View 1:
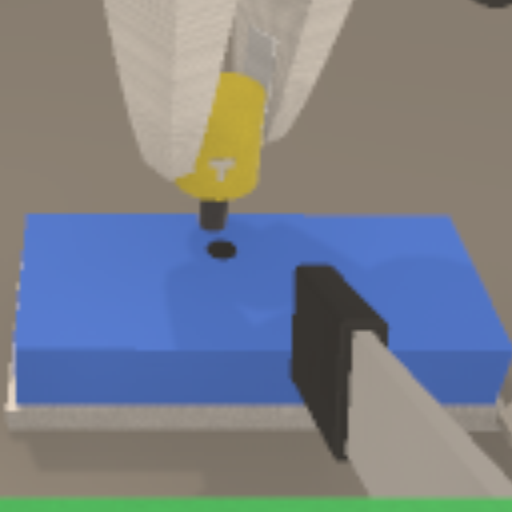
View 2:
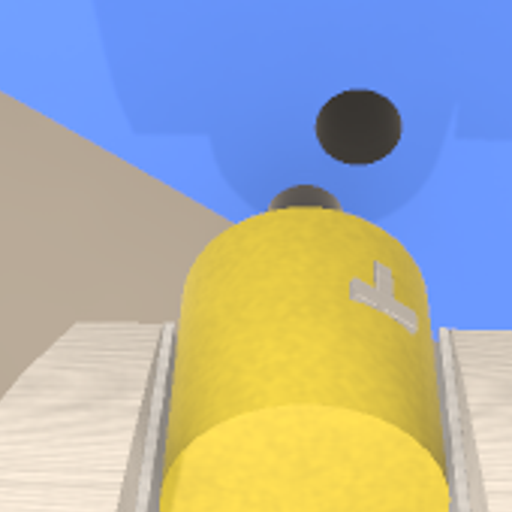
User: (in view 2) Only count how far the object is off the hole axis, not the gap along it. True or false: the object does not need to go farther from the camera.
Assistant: True
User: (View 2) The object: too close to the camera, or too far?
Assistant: Too far
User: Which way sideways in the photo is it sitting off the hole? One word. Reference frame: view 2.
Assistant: left
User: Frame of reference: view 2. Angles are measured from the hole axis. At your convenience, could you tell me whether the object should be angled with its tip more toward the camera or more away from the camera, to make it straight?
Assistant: Away
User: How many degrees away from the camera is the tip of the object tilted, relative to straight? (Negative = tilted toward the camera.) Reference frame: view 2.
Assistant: -2°
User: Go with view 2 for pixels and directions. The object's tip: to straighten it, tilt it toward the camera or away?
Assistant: Away, by 2°.
